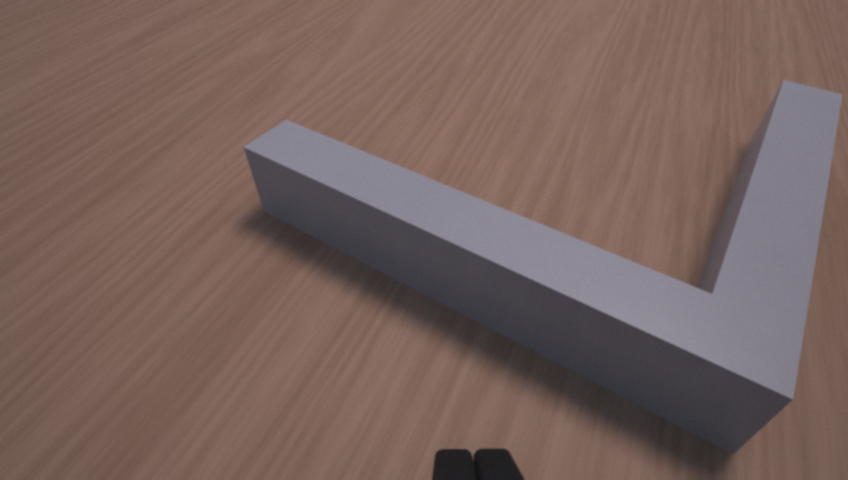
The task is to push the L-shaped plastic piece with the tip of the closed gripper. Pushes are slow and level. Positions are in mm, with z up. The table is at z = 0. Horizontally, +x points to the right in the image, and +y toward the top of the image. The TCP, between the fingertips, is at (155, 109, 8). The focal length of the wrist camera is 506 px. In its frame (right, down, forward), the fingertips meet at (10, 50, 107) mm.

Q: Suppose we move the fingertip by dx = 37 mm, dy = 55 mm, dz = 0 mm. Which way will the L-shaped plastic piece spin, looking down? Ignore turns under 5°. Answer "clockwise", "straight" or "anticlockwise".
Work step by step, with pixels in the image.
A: The push goes from (473, 475) to (588, 276).
In the image, it goes mostly up.
The center of mass is at (607, 233). Projected to the push's height, it's at (602, 247).
The push's line passes through the center of mass.
Pushing up, through the center of mass, slides it with almost no turn.
Answer: straight
